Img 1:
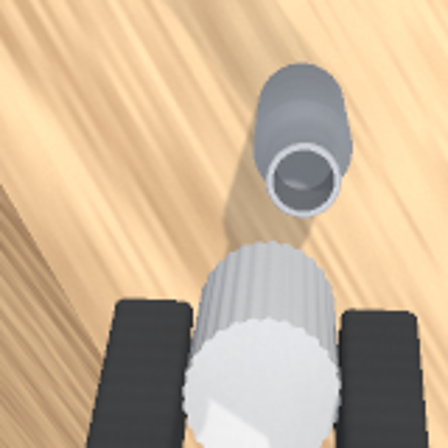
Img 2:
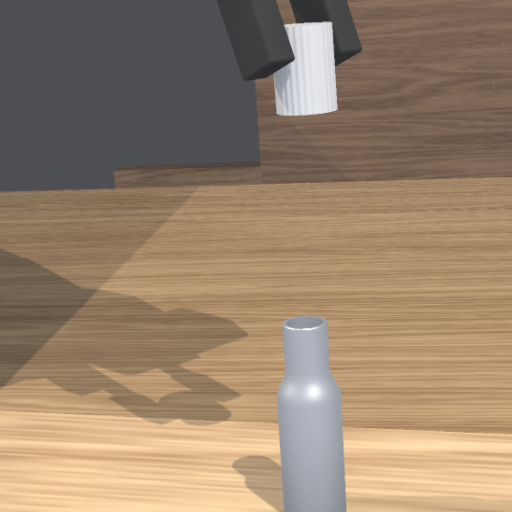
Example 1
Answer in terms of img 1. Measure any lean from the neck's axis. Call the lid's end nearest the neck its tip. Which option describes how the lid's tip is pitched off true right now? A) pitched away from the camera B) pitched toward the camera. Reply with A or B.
B
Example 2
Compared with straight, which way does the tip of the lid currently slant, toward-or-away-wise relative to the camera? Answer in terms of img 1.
Toward the camera
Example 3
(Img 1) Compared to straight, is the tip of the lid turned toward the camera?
Yes
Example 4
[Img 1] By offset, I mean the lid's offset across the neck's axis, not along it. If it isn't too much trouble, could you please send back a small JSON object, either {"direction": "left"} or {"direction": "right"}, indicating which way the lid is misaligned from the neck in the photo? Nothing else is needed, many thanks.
{"direction": "left"}
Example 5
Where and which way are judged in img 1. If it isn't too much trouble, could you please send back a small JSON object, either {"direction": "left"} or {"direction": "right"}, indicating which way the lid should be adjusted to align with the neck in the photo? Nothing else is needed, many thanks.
{"direction": "right"}
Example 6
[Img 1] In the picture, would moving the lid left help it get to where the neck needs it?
No
